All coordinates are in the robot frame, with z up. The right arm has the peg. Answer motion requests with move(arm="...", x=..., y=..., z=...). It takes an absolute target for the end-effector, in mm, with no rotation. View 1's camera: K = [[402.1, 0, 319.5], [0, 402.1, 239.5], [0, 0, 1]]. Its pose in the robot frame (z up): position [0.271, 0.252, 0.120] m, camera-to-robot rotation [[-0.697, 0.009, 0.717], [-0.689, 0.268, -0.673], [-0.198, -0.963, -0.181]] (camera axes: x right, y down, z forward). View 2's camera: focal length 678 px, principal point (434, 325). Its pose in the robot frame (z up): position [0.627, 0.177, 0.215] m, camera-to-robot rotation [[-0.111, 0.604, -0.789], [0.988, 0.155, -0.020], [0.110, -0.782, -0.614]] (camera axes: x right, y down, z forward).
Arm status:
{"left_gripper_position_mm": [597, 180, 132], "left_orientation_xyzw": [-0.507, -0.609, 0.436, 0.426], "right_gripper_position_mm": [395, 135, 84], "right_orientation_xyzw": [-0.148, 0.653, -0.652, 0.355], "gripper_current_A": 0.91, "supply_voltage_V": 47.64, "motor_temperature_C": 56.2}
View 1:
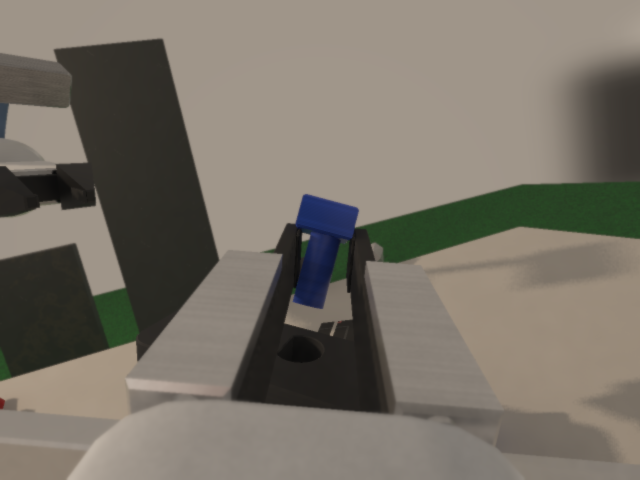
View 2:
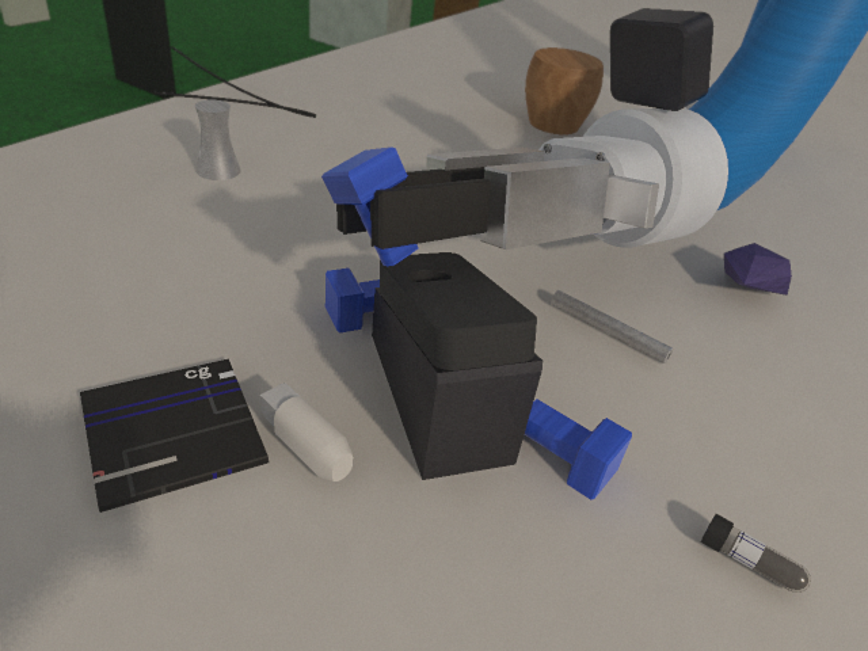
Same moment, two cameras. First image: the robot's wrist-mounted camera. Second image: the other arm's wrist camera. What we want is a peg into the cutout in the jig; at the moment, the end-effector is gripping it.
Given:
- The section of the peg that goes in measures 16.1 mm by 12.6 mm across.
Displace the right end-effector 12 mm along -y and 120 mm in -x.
move(arm="right", x=275, y=123, z=84)

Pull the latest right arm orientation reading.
[-0.148, 0.653, -0.652, 0.355]
